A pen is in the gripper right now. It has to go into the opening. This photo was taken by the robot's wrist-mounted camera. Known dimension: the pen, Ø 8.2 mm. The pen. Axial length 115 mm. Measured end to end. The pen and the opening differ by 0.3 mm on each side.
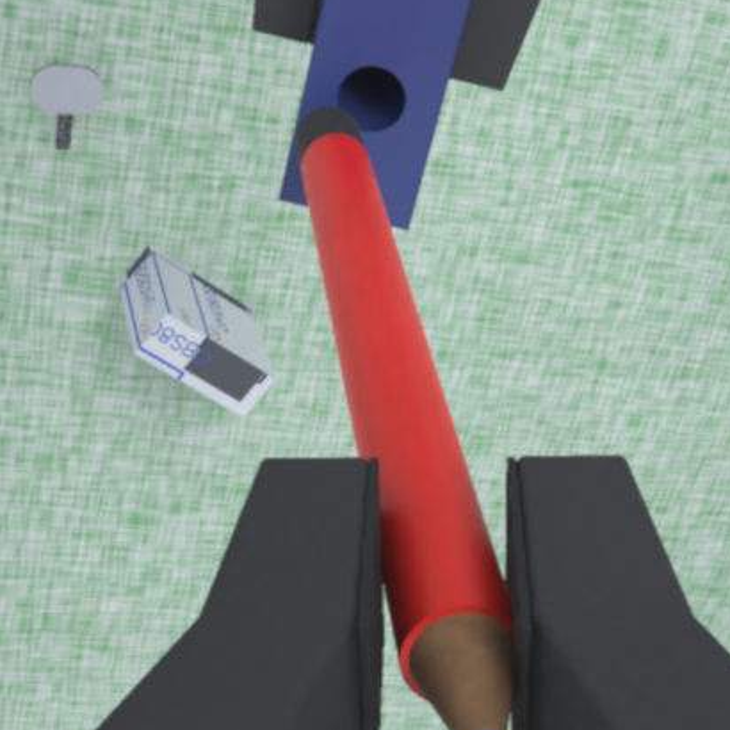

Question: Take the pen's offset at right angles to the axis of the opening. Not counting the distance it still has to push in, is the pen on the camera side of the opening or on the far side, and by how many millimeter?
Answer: On the far side, 4.2 mm.

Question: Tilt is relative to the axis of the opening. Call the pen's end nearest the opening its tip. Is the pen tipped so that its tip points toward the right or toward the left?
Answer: Its tip points toward the left.

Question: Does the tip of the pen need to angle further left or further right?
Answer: Further right

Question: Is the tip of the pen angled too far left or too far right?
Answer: Too far left

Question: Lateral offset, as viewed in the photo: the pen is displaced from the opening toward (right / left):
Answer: Left

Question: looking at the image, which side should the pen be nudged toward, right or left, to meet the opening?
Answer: right

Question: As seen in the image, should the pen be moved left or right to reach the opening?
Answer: Right
